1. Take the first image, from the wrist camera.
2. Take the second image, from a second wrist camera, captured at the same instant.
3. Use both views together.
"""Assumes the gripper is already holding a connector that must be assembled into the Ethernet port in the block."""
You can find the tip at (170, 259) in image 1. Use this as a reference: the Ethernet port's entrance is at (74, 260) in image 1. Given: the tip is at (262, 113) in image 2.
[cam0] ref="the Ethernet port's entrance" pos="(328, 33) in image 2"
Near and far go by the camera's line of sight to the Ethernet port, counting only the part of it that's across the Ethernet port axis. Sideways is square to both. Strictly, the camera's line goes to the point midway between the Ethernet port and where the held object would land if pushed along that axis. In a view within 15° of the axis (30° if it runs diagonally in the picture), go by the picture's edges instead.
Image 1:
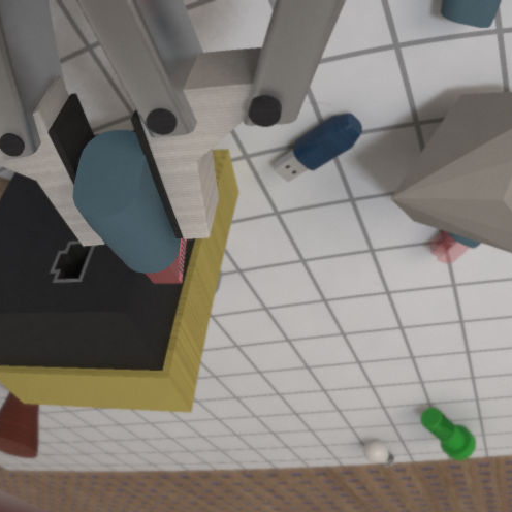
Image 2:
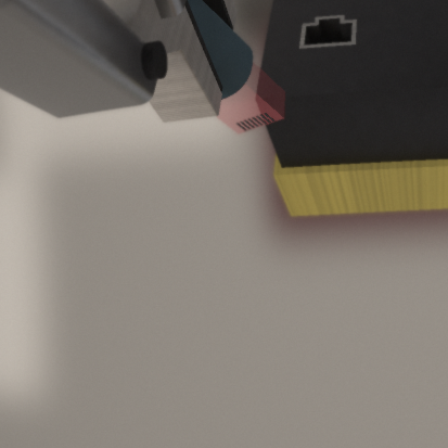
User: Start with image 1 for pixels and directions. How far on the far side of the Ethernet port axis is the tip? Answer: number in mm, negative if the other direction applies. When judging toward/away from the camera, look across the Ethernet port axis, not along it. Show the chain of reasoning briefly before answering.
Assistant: Image 1: tip at (170, 259), Ethernet port at (74, 260)
Image 2: tip at (262, 113), Ethernet port at (328, 33)
Let g be the gap along the axis, d the offset away from image 1's camera, and s the offset to the right in image 1
s ≈ 21.2 mm
In image 1 it looks -12.0 mm out along the axis: 0.75 g + 0.66 d - 0.06 s = -12.0
In image 2 it looks -16.9 mm across the axis (right is positive): 0.89 d + 0.46 s = -16.9
Solving: g = 12.0 mm, d = -29.9 mm
So: -29.9
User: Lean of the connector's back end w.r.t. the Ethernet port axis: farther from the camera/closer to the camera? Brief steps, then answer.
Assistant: If it were straight, the connector would be seen about 44° from end-on
It's seen about 24° from end-on
Its back end leans 44 - 24 = 20° closer to the camera, so its tip points farther from the camera
So: Closer
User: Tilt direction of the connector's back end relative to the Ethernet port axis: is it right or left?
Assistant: Left
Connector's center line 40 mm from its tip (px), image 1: (114, 179)
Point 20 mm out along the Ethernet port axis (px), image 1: (44, 211)
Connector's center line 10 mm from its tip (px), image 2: (234, 90)
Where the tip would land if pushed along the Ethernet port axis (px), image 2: (274, 146)
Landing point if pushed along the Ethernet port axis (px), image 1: (184, 289)
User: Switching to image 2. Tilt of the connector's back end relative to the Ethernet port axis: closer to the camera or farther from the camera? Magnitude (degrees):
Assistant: Closer, 1°
